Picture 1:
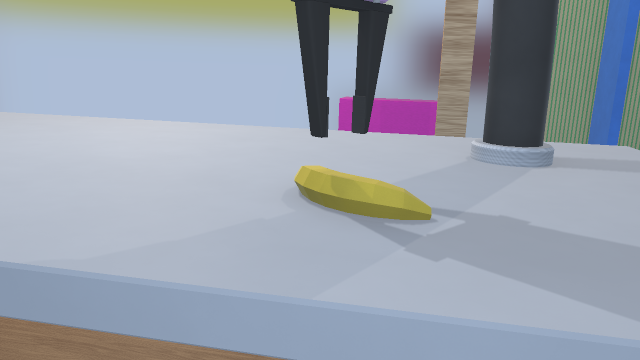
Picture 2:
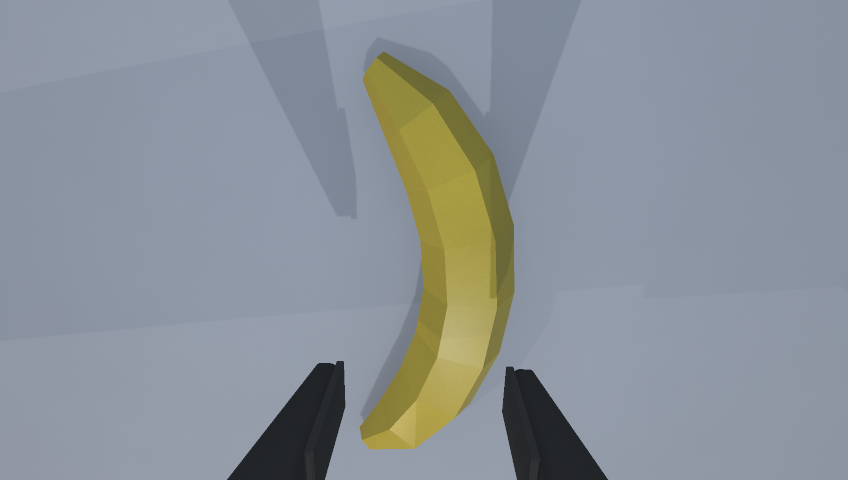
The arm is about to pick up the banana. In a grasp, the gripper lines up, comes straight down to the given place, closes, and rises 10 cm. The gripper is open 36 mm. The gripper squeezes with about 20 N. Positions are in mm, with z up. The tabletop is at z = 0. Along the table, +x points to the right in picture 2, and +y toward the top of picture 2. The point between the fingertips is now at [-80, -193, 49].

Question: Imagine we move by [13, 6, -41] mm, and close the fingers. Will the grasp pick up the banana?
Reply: Yes.

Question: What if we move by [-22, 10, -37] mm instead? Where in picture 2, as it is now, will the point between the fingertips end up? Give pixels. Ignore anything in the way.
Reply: [352, 282]

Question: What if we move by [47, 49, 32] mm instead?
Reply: [792, 209]

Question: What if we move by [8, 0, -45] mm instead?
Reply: [450, 300]
